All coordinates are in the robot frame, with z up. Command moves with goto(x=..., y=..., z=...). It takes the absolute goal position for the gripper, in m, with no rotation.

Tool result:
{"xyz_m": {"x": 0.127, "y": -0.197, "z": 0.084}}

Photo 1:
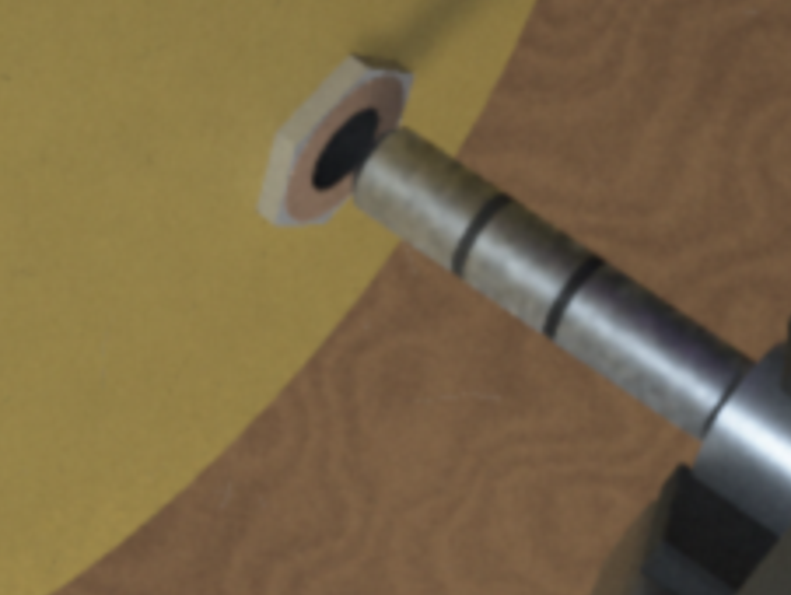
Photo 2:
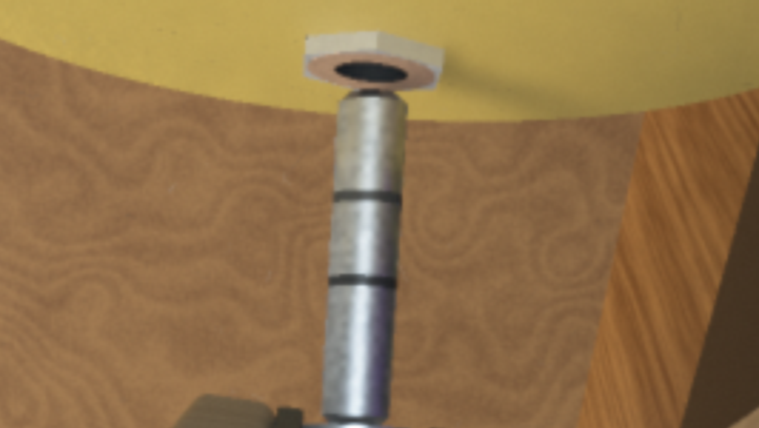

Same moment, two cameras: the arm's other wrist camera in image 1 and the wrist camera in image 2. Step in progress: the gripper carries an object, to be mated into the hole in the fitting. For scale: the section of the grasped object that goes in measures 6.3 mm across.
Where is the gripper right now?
{"x": 0.127, "y": -0.197, "z": 0.084}
